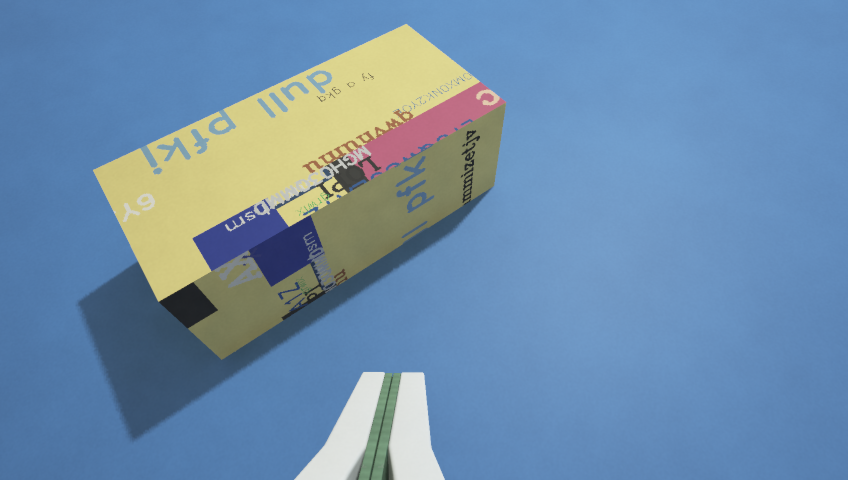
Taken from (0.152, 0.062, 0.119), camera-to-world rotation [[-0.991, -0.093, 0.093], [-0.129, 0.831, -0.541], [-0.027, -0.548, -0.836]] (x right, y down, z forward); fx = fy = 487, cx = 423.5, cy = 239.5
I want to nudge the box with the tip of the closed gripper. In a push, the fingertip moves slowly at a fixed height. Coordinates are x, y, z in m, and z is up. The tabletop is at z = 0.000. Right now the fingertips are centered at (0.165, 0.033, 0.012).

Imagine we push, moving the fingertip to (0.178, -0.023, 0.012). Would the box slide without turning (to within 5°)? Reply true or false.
false

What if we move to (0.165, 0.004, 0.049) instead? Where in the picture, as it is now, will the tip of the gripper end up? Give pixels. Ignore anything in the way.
(403, 183)

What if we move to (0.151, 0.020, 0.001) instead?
(463, 362)
